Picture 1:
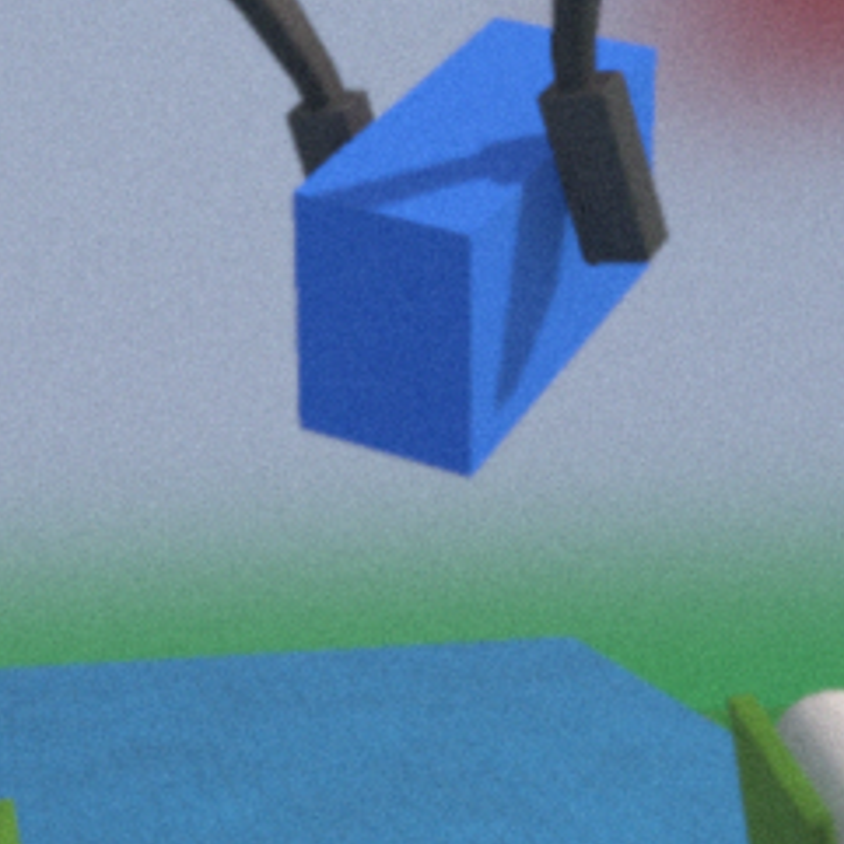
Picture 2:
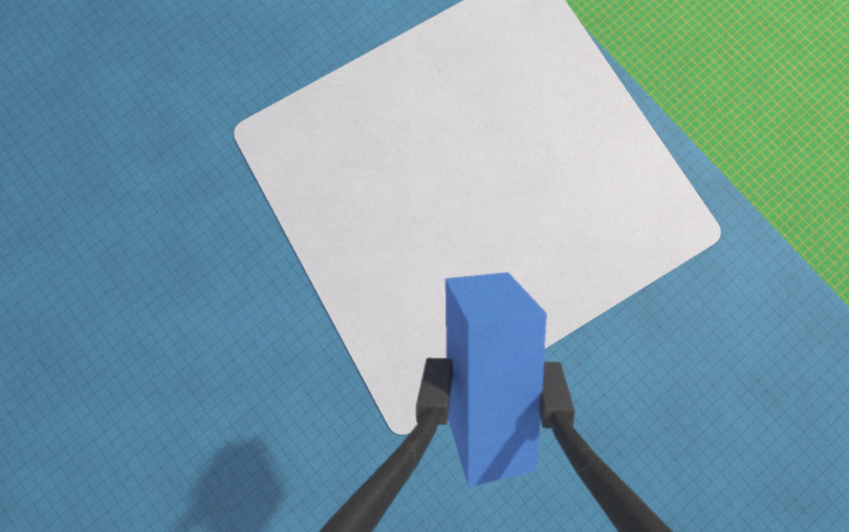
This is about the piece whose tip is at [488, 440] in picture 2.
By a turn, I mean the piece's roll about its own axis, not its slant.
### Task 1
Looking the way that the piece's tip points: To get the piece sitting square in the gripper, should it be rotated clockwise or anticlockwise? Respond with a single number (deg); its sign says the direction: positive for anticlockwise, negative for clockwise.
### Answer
-16.4
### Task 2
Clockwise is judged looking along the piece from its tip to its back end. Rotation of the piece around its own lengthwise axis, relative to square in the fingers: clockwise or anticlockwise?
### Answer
Clockwise
